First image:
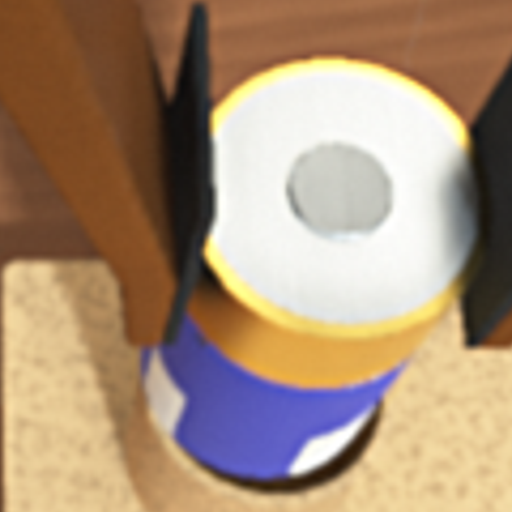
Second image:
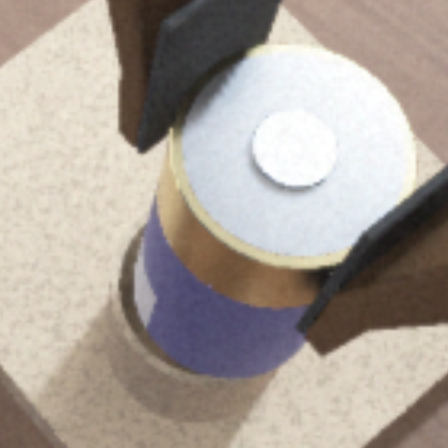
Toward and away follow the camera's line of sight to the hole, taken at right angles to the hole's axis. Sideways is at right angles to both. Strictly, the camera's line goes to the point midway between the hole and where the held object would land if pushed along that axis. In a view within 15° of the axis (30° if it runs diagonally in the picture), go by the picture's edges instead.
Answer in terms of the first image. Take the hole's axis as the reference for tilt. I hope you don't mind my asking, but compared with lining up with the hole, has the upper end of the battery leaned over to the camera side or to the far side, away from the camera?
Camera side
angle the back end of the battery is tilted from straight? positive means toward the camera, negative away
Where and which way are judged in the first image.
+2°
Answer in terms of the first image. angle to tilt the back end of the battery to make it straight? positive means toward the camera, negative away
-2°
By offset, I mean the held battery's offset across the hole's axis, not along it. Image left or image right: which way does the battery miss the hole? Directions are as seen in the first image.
Image left
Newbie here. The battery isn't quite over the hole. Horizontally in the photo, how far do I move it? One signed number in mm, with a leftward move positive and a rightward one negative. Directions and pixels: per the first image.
-2.8 mm
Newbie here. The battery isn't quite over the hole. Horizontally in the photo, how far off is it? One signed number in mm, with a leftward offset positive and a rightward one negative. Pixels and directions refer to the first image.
+2.8 mm
